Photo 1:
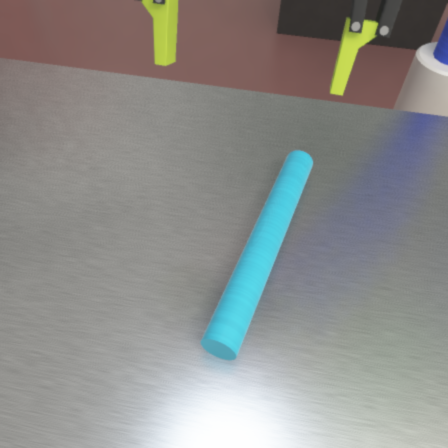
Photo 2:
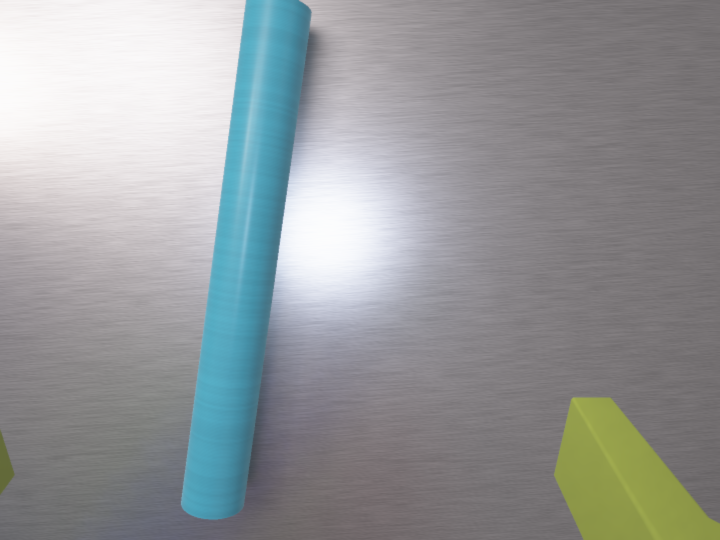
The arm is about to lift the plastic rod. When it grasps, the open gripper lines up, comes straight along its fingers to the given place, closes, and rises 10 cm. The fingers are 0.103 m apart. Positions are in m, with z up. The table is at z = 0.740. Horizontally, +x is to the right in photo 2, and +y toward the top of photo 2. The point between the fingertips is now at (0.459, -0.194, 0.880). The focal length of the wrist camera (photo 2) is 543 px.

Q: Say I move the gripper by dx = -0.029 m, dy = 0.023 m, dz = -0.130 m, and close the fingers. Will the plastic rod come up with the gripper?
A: Yes.
